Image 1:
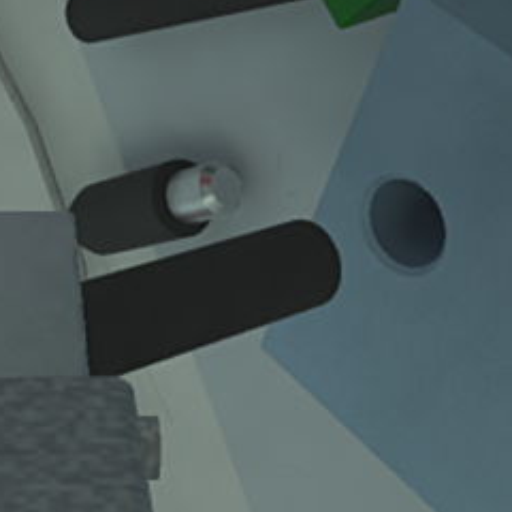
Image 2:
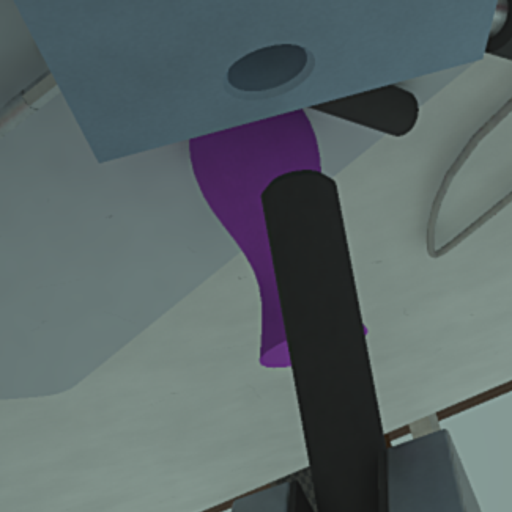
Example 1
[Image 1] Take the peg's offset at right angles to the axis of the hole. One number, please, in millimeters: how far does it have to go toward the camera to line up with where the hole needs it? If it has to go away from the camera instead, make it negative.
-1 mm
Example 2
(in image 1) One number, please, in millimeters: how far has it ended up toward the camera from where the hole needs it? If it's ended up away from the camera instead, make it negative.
+1 mm
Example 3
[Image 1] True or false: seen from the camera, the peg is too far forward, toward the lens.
True
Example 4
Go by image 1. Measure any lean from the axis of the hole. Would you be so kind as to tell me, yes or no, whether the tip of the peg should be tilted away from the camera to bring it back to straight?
No
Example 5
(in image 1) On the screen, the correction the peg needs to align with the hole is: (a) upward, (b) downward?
(b) downward
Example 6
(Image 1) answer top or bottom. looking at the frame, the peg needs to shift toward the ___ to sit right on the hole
bottom
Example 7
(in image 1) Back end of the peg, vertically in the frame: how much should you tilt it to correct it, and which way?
5°, down
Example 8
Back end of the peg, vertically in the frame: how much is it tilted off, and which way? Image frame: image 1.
5°, up
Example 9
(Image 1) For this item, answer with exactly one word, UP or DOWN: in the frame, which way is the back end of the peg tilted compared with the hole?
UP
